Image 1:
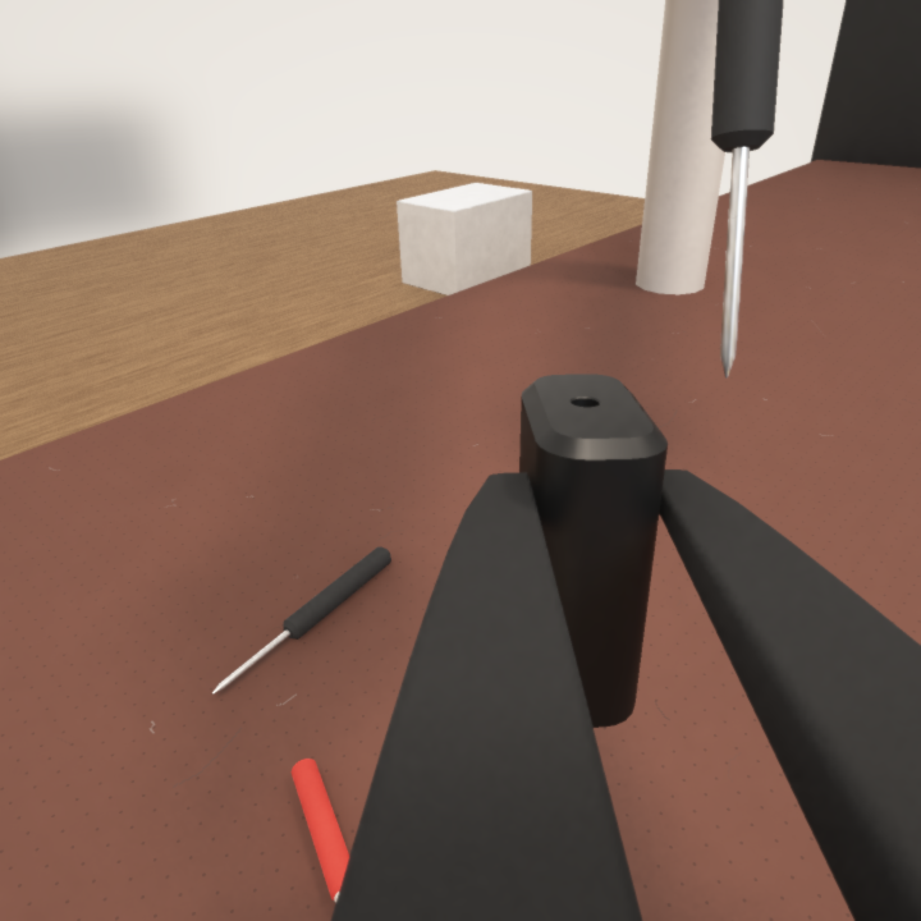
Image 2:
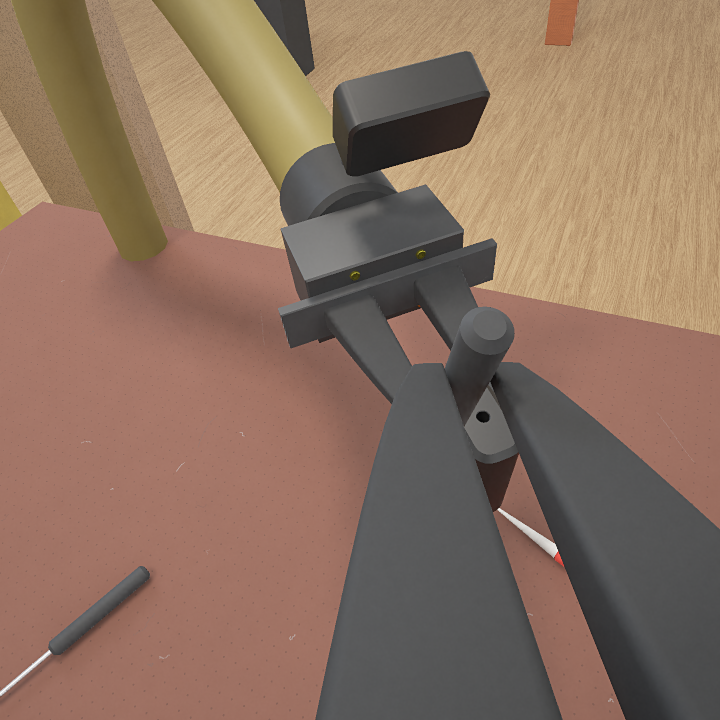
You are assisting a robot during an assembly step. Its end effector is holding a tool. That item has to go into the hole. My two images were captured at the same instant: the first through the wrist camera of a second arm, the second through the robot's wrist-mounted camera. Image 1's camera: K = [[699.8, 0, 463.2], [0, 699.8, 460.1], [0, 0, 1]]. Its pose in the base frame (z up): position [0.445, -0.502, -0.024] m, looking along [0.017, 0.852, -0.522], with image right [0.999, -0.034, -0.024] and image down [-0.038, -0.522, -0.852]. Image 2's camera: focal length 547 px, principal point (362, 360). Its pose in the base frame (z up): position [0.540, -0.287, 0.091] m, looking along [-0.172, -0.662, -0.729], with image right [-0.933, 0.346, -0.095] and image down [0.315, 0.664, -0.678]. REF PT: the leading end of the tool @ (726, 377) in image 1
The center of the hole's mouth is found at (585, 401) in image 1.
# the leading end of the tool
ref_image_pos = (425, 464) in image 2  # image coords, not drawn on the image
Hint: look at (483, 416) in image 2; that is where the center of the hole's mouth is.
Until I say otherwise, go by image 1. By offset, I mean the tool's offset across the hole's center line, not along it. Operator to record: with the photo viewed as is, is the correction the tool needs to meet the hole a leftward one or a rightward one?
Leftward
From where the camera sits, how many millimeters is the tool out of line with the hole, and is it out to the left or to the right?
23.9 mm, to the right
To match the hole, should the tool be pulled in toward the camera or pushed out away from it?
Pulled in
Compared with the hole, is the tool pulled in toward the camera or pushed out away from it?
Pushed out
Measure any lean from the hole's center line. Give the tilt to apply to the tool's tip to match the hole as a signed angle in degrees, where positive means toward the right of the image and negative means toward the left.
-4.0°
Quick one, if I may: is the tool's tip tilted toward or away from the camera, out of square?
Toward
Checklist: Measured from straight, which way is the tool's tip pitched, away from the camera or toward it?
The tip is pitched 11.9° toward the camera.
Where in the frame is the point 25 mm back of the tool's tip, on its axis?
(735, 238)
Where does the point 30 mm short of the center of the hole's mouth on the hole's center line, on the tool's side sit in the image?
(598, 219)
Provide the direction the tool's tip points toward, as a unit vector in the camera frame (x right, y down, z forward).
[0.02, 0.98, 0.22]
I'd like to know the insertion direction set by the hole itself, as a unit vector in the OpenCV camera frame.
[0.01, 0.91, 0.42]
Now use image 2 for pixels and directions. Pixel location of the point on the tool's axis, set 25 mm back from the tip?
(434, 445)
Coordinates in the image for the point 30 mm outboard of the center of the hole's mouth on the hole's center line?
(492, 370)
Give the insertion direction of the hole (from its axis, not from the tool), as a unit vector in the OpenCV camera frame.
[0.07, 0.59, 0.80]
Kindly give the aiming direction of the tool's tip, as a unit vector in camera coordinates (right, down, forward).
[-0.01, 0.42, 0.91]
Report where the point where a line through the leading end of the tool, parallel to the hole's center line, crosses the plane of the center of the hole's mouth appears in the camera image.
(425, 465)
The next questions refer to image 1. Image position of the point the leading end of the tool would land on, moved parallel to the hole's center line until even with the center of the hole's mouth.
(726, 380)
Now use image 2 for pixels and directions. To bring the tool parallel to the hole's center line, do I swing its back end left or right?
Left
